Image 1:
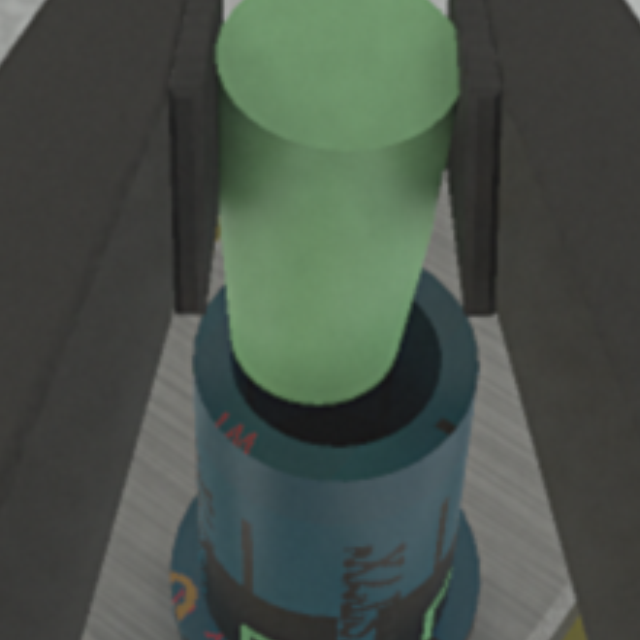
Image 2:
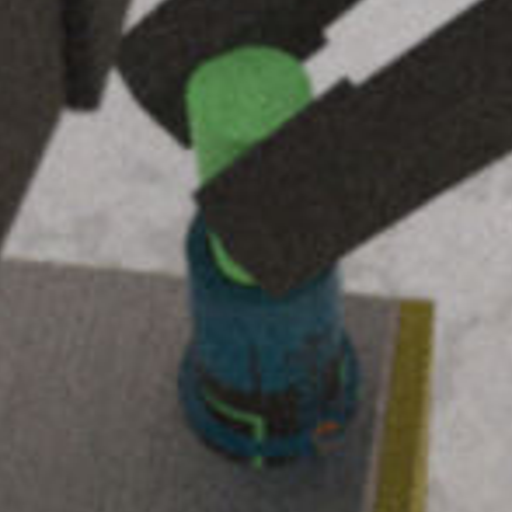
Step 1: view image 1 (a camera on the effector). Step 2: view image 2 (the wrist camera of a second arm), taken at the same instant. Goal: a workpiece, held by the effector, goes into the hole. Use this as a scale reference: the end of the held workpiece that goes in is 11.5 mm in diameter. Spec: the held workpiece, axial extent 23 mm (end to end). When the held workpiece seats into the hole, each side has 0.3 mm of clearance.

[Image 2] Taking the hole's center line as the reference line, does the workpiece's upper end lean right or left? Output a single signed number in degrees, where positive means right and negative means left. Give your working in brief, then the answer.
Tip at (261, 246)
20 mm back along its center line: (251, 115)
If it were straight, that would be at (254, 120)
The difference has a component of 3.2 px left
At about 10.26 px/mm, that's 3.2 / 10.26 = 0.3 mm
Its upper end leans asin(0.3 / 20) = 1° that way, so its tip points right
Answer: -1

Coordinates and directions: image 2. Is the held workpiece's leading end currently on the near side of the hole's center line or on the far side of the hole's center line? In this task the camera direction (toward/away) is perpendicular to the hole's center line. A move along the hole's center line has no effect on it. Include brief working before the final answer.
Image 2: tip at (261, 246), hole at (263, 240)
Image 1: tip at (314, 332), hole at (336, 355)
Let g be the gap along the axis, d the offset away from image 2's camera, and s the offset to the right in image 2
s ≈ -0.3 mm
In image 2 it looks -0.6 mm out along the axis: 0.61 g + 0.8 d = -0.6
In image 1 it looks 1.2 mm out along the axis: 0.57 g - 0.31 d - 0.76 s = 1.2
Solving: g = 0.9 mm, d = -1.4 mm
Answer: Near side

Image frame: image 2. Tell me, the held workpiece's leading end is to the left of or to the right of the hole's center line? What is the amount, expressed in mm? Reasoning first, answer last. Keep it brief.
Tip at (261, 246), hole at (263, 240)
Gap along the axis ≈ 1.0 mm
Pushed straight in, it lands at (261, 252)
Its miss has a component of 2.5 px left
Scale that way ≈ 9.6 px/mm
Offset = 2.5 / 9.6 = 0.3 mm
Answer: Left, 0.3 mm

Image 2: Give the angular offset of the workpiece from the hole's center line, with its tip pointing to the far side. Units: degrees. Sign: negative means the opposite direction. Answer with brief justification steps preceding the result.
Tip at (261, 246)
20 mm back along its center line: (251, 115)
If it were straight, that would be at (254, 120)
The difference has a component of 4.8 px to the far side
At about 7.87 px/mm, that's 4.8 / 7.87 = 0.6 mm
Its upper end leans asin(0.6 / 20) = 2° that way, so its tip points to the near side
Answer: -2
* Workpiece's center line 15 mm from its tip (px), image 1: (330, 163)
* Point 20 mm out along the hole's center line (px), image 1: (347, 126)
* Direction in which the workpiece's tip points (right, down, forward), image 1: [-0.06, 0.71, 0.70]
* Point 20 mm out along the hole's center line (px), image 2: (257, 114)
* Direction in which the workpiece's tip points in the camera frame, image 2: [0.00, 0.79, 0.61]
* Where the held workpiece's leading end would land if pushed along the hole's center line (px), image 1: (314, 342)

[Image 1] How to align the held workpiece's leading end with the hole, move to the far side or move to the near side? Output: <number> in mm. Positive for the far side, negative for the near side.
-0.8
